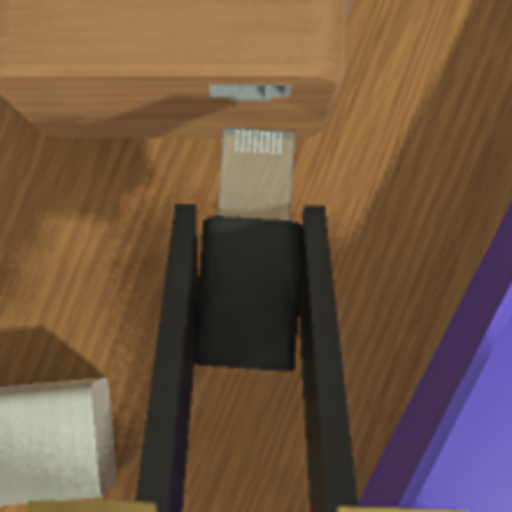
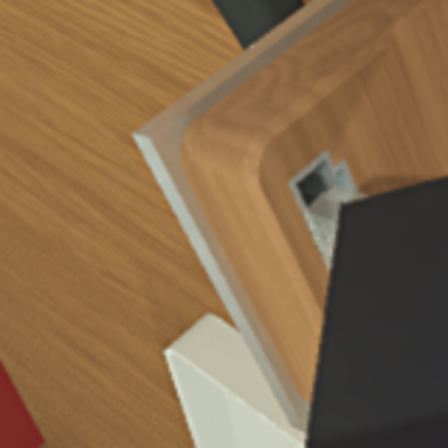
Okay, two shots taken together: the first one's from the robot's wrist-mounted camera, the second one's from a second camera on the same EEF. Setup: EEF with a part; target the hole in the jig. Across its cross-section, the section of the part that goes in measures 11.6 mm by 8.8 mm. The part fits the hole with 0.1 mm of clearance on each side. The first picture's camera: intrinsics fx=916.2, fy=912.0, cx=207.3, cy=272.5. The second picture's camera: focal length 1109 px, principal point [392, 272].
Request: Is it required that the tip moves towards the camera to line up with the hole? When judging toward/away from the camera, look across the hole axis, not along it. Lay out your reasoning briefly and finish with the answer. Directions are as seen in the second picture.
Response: The second picture: tip at [329, 228], hole at [324, 202]
The first picture: tip at [259, 133], hole at [250, 90]
Let g be the gap along the axis, d the offset away from the second picture's camera, and s the offset downward in the second picture
s ≈ 3.7 mm
In the second picture it looks 1.7 mm out along the axis: 0.68 g + 0.74 d - 0.01 s = 1.7
In the first picture it looks 6.9 mm out along the axis: 0.97 g + 0.17 d - 0.18 s = 6.9
Solving: g = 8.8 mm, d = -5.7 mm
=> no
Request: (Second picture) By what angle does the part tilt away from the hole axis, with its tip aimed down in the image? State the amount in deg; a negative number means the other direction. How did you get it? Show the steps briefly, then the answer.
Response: Tip at [329, 228]
10 mm back along its center line: [376, 244]
If it were straight, that would be at [376, 240]
The difference has a component of 3.5 px down in the image
At about 6.99 px/mm, that's 3.5 / 6.99 = 0.5 mm
Its rear end leans asin(0.5 / 10) = 3° that way, so its tip points up in the image
=> -3
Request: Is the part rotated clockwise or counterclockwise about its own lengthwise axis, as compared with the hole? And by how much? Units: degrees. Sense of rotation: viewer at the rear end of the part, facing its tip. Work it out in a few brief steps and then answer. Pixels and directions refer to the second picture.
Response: Across its tip, its midline runs from [309, 245] to [349, 211]
Matched to the hole, that would run from [309, 245] to [349, 211]
So it's rolled about 0°
=> 0 degrees
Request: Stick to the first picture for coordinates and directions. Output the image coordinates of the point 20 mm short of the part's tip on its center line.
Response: [251, 252]
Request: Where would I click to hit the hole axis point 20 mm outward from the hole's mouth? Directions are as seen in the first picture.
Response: [248, 204]
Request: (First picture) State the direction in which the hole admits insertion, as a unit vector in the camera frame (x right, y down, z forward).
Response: [0.01, -1.00, 0.05]
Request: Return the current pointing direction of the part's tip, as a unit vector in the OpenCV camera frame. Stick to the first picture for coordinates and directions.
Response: [0.07, -1.00, 0.07]
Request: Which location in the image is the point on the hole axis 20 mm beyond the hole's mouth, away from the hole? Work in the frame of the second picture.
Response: [414, 223]
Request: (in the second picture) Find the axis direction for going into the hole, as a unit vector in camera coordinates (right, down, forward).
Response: [-0.70, -0.20, 0.68]
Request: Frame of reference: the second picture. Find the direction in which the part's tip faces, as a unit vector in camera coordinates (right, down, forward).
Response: [-0.70, -0.25, 0.66]
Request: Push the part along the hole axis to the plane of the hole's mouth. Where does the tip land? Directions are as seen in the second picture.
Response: [292, 218]
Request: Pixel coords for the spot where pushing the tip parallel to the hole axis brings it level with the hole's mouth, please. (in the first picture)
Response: [259, 81]
